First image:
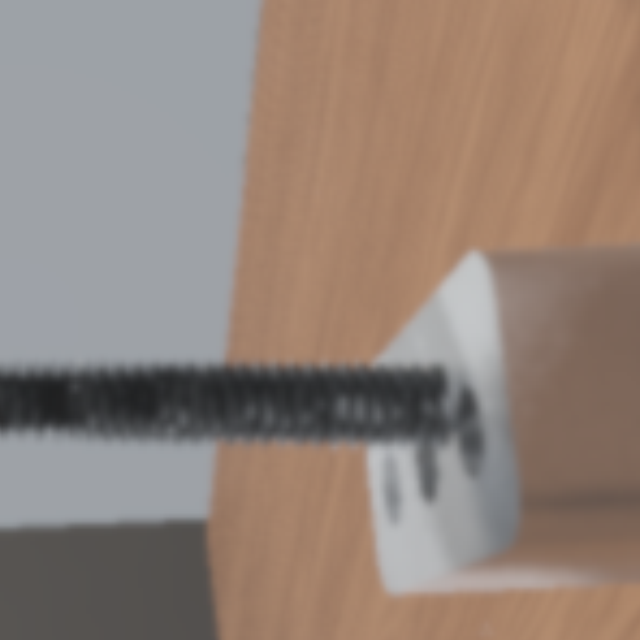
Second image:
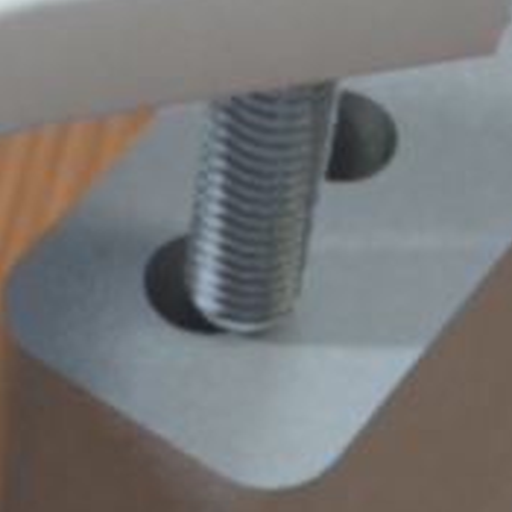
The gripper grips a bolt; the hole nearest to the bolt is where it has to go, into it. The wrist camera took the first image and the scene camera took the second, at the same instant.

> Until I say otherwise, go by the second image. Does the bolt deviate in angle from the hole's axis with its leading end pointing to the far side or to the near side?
Far side
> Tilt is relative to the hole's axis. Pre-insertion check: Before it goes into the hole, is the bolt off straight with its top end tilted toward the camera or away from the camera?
Its top end is tilted 4.1° toward the camera.
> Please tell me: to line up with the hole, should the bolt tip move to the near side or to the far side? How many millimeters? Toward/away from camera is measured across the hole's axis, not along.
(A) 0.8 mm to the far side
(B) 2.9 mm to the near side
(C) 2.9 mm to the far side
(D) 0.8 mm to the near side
A
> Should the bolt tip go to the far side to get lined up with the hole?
Yes
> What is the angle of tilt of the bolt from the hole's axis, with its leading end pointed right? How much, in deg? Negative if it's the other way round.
-0.8
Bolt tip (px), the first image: (445, 405)
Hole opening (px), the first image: (469, 432)
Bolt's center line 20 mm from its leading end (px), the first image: (222, 403)
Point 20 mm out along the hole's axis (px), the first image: (243, 442)
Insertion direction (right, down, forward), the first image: [1.00, -0.05, -0.02]
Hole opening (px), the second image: (205, 283)
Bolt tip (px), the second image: (243, 282)
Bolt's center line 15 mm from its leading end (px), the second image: (264, 154)
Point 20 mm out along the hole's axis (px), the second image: (228, 91)
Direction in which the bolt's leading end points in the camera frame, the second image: [-0.09, 0.56, 0.83]
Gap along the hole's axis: 1.7 mm
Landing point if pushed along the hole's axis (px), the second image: (241, 297)
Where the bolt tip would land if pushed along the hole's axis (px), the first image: (464, 404)
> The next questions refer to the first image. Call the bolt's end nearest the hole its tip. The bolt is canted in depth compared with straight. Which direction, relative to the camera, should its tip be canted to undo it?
Toward the camera
